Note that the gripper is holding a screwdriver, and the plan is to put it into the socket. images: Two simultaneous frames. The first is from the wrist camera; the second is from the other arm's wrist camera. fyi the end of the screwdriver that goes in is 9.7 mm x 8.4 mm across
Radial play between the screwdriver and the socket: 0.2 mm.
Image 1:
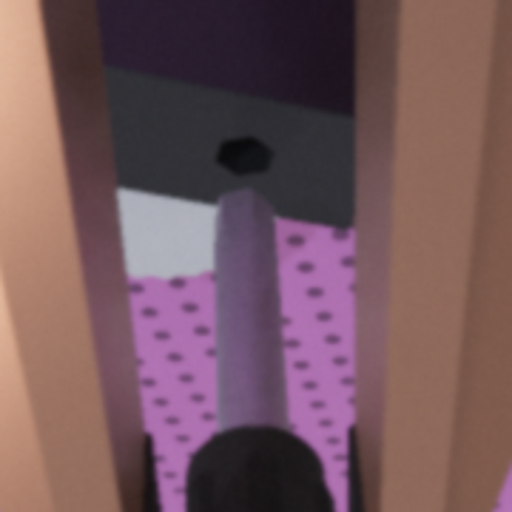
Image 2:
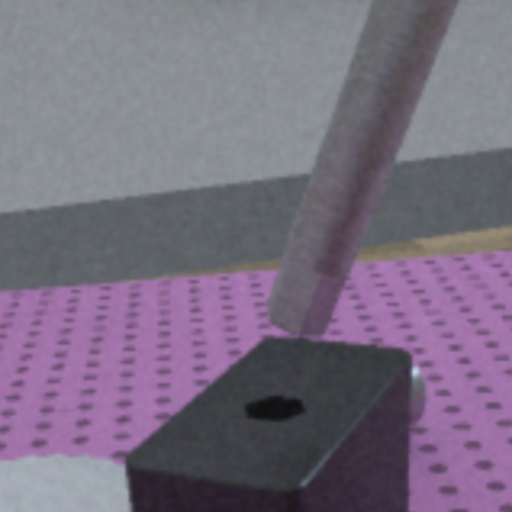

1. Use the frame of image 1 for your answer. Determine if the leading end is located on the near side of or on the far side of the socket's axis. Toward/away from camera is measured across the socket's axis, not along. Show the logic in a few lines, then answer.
Image 1: leading end at x=244, y=212, socket at x=245, y=156
Image 2: leading end at x=293, y=323, socket at x=274, y=408
Let g be the gap along the axis, d the offset away from image 1's camera, and s the offset to the right in image 1
s ≈ -0.1 mm
In image 1 it looks 8.2 mm out along the axis: 0.78 g + 0.63 d = 8.2
In image 2 it looks 3.3 mm across the axis (right is positive): -0.98 d - 0.2 s = 3.3
Solving: g = 13.2 mm, d = -3.3 mm
So: Near side

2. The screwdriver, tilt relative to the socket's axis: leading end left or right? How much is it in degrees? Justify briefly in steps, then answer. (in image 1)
Leading end at x=244, y=212
50 mm back along its center line: x=252, y=413
If it were straight, that would be at x=241, y=499
The difference has a component of 10.4 px right
At about 7.17 px/mm, that's 10.4 / 7.17 = 1.5 mm
Its tail end leans asin(1.5 / 50) = 2° that way, so its leading end points left
So: Left, 2 degrees

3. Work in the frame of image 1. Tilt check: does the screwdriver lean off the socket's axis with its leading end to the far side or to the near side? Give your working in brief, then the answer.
If it were straight, the screwdriver would be seen about 53° from end-on
It's seen about 31° from end-on
Its tail end leans 53 - 31 = 22° to the near side, so its leading end points to the far side
So: Far side
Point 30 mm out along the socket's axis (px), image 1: x=243, y=316
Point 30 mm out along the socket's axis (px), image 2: x=265, y=205
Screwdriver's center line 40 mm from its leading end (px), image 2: x=403, y=34
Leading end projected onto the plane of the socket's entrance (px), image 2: x=296, y=408
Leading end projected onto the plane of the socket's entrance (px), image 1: x=244, y=142
